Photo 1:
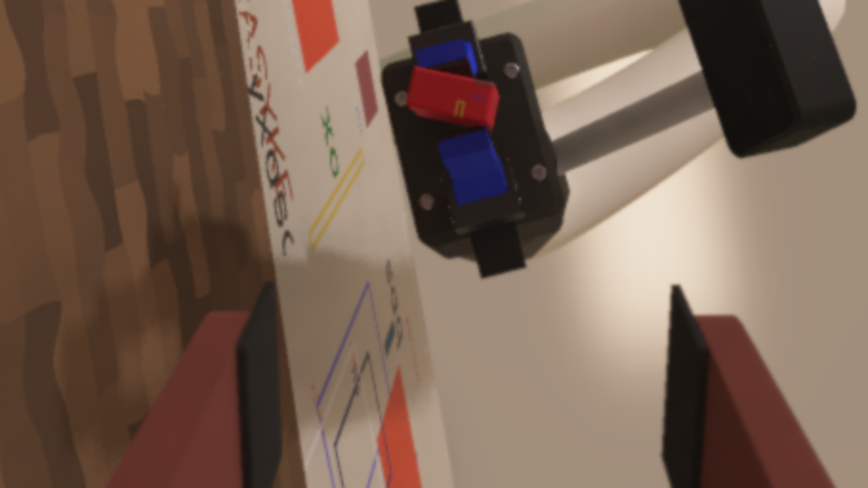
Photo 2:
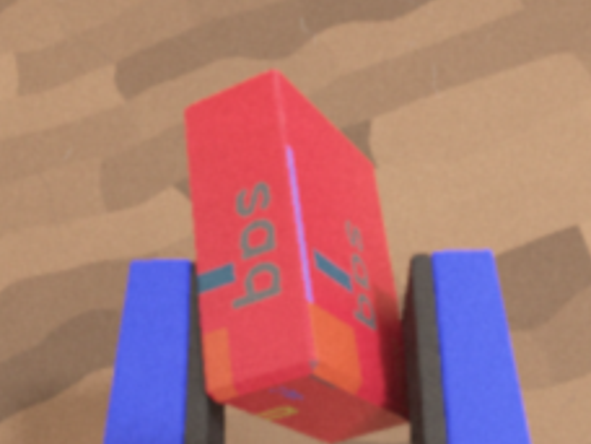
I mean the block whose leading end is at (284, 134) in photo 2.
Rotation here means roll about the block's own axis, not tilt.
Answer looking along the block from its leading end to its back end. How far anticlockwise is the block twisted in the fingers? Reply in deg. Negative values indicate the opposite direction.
-27
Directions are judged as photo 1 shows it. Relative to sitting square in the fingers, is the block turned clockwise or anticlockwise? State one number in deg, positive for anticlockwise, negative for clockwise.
-27
